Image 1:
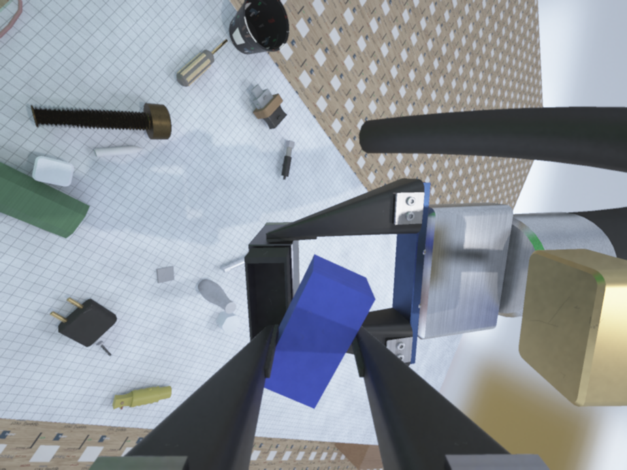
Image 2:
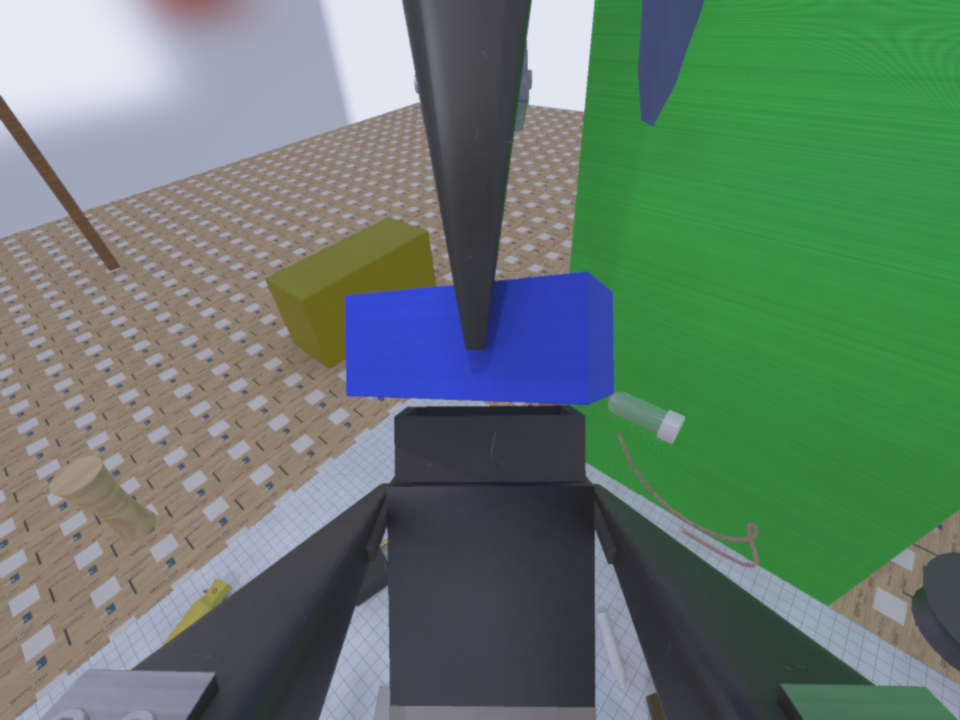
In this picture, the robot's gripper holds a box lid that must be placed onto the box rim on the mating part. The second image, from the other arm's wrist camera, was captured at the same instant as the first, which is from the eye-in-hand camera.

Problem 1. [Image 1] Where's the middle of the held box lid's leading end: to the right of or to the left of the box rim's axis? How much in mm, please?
right, 23.0 mm
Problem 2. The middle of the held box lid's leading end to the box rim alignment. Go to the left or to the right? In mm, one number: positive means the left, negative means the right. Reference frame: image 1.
23.0
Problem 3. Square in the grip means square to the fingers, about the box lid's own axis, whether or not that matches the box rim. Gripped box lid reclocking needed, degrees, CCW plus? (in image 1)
+26°
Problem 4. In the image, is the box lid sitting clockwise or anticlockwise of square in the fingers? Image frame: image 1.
clockwise
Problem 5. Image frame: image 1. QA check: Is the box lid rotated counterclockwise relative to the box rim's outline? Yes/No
No
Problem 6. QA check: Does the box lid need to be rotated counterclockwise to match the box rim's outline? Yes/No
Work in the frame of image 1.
Yes
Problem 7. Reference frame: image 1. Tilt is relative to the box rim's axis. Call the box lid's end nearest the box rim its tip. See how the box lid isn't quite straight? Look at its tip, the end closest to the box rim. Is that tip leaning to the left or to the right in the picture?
Right
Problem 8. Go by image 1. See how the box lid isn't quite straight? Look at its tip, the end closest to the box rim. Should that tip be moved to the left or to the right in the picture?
Left
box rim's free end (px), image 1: (267, 304)
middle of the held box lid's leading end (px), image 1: (314, 315)
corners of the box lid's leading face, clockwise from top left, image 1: (314, 253), (366, 277), (315, 371), (267, 350)
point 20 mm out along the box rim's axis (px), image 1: (260, 326)
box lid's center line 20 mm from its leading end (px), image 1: (314, 340)
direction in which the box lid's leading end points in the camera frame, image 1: [0.04, -0.22, 0.98]
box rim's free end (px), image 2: (488, 410)
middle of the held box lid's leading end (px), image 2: (478, 395)
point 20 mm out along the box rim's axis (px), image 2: (487, 338)
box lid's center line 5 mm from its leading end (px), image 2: (478, 373)
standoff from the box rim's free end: 6.7 mm
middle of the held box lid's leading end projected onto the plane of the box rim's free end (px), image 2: (479, 425)
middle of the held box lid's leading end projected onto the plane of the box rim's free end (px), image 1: (314, 308)
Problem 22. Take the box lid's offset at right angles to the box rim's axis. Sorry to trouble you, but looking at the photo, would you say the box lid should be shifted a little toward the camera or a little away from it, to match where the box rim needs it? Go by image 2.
away
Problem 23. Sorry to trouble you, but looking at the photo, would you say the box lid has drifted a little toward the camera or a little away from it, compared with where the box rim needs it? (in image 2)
toward
